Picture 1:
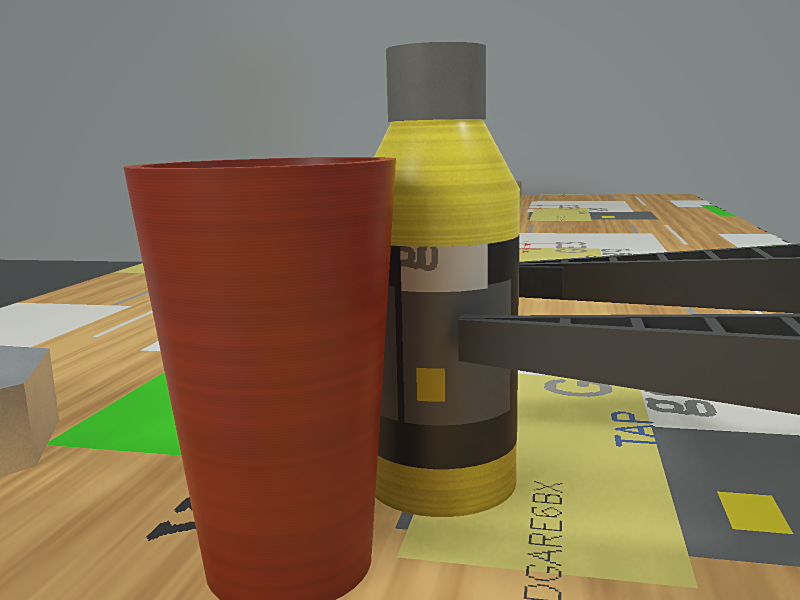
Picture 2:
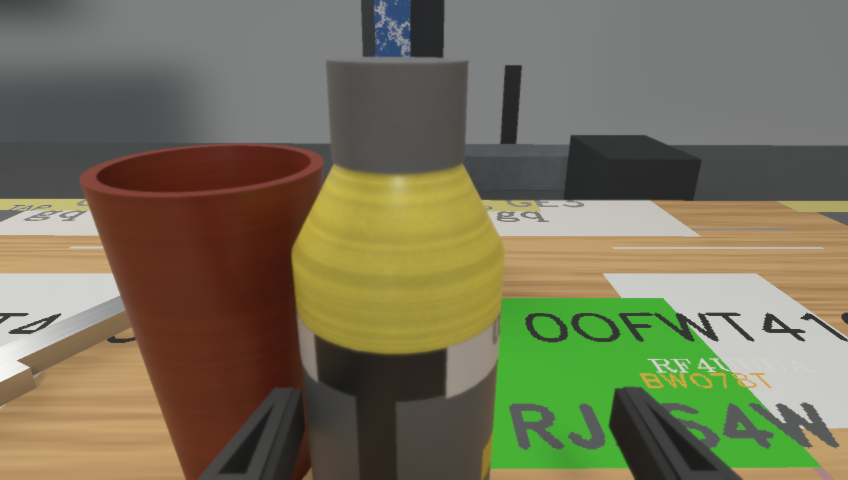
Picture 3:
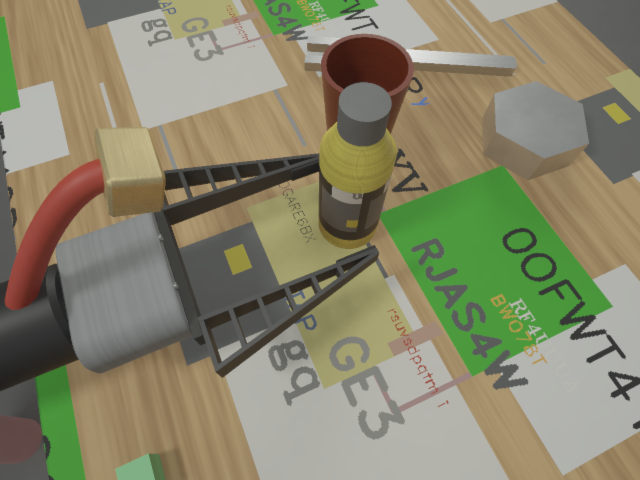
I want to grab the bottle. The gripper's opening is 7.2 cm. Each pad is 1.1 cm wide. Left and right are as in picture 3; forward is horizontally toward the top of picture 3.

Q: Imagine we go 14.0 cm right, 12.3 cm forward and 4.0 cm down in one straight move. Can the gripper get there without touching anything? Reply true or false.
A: false
